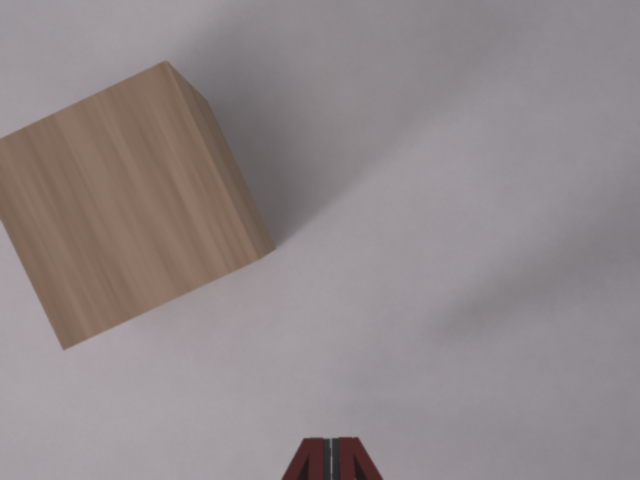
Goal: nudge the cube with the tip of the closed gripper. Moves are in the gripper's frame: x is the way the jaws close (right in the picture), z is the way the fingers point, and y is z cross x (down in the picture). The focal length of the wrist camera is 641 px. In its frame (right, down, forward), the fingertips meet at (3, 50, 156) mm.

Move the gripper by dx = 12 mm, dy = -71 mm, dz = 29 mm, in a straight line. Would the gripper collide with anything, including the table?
No.

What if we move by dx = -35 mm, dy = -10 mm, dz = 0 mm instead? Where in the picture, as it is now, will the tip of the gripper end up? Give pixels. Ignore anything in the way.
(185, 410)
